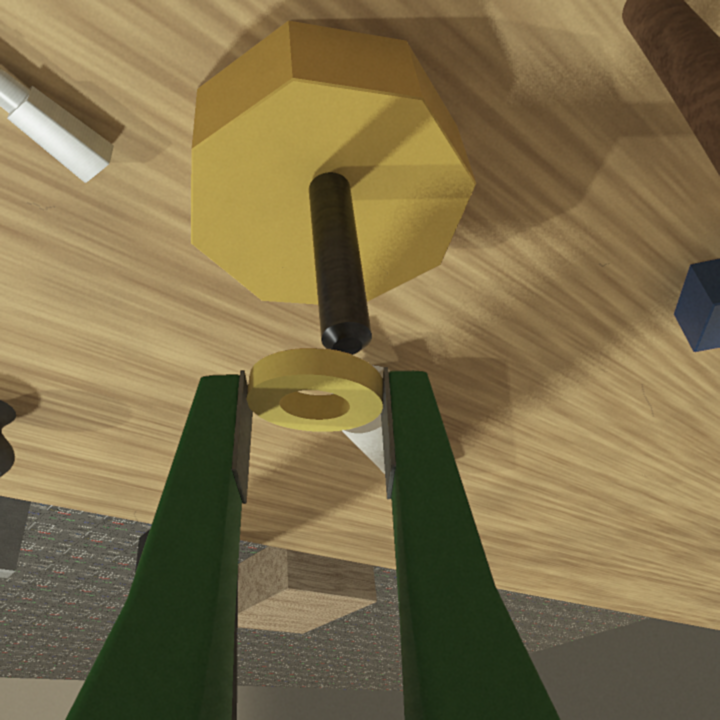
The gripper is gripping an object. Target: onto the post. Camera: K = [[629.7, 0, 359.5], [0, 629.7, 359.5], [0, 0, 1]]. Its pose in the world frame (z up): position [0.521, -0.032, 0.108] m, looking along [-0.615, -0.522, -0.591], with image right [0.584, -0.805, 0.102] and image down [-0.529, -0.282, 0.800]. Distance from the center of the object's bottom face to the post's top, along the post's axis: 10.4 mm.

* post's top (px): (347, 346)
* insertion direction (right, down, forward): [-0.10, -0.80, 0.59]
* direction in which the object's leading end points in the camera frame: [0.03, -0.88, 0.48]
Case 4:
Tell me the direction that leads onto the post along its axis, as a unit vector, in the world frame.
[0.00, 0.00, -1.00]
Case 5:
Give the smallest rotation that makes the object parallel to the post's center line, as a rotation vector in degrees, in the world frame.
[1, 11, 0]
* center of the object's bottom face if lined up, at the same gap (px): (352, 393)
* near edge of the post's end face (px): (347, 337)
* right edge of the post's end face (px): (362, 345)
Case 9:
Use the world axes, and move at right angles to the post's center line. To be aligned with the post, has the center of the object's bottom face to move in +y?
no
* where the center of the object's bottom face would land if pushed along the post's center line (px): (313, 332)
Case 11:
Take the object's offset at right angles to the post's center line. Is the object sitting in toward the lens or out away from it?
in
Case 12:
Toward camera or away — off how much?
5.1 mm toward the camera.
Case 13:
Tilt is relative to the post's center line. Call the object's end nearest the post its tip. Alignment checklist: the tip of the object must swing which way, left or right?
left
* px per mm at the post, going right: 5.4
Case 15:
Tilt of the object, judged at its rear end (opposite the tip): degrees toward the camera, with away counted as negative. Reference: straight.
-8°
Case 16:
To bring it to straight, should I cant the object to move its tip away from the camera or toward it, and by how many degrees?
Tip away from the camera, 8°
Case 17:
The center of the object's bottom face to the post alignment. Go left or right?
right
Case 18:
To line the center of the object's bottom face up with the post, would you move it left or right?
right
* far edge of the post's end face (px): (348, 355)
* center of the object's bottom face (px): (316, 380)
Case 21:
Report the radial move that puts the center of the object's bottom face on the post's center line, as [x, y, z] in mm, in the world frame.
[-0.4, -7.9, 0.0]
